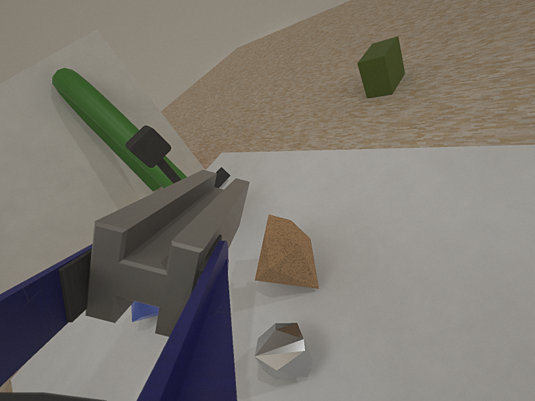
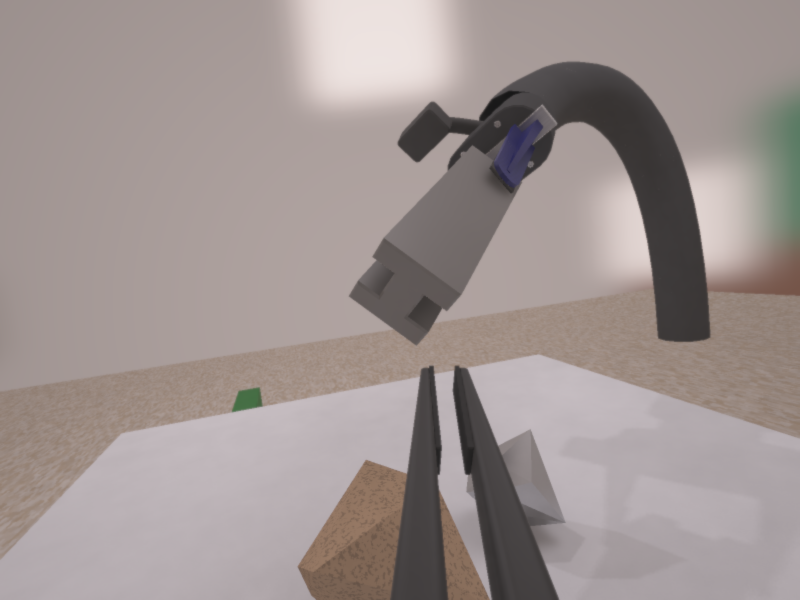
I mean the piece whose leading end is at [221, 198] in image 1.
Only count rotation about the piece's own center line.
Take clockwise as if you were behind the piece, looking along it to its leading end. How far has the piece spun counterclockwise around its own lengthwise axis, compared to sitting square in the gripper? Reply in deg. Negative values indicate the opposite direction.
-14

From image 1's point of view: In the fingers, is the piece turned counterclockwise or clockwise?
Clockwise

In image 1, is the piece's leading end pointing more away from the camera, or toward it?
Away

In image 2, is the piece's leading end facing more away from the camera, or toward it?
Toward

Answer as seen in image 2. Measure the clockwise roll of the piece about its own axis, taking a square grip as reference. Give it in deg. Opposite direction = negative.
-14
